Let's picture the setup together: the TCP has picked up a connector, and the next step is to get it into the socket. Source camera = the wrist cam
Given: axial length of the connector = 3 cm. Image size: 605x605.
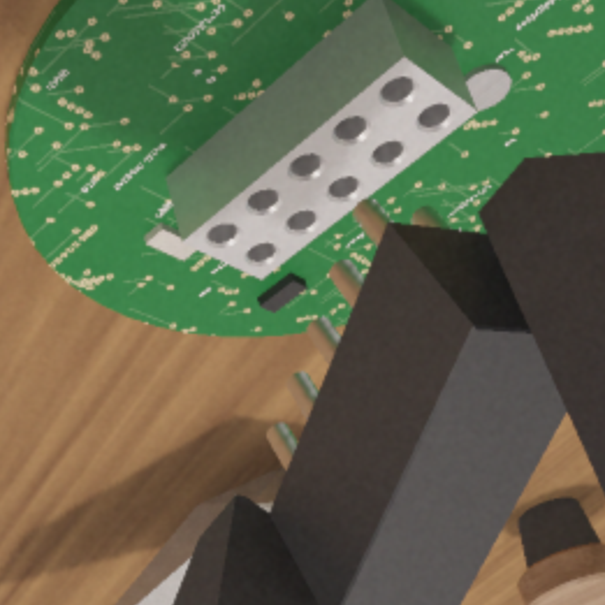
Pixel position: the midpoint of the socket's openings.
[326, 178]

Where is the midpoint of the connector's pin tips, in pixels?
[347, 329]

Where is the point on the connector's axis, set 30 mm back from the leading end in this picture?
[461, 490]

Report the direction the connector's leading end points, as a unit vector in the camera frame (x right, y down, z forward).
[-0.38, -0.65, 0.66]

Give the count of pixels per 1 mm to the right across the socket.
7.5

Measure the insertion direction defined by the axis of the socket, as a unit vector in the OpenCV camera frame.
[-0.24, -0.87, 0.44]

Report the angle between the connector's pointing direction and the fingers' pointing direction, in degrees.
30°

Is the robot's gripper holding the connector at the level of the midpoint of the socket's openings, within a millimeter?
No

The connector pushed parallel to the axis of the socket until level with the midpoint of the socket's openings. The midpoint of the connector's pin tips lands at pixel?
[294, 161]

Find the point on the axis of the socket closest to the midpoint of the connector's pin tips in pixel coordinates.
[379, 343]

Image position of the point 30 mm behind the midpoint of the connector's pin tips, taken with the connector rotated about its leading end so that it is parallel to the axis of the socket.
[416, 548]

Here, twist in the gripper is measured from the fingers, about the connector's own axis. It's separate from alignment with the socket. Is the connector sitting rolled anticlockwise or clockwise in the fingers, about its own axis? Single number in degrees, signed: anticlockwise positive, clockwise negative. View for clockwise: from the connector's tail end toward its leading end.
22

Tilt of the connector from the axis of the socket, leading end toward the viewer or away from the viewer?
Away

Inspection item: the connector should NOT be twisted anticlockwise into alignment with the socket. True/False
True

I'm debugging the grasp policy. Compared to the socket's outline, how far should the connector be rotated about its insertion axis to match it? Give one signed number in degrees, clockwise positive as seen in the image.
22°

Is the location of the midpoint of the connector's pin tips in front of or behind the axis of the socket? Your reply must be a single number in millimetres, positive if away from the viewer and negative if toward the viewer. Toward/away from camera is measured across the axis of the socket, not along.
-5.5

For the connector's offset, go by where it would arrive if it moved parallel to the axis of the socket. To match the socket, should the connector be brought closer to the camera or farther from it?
Farther

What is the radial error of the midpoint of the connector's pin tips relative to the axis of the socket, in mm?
6.4 mm
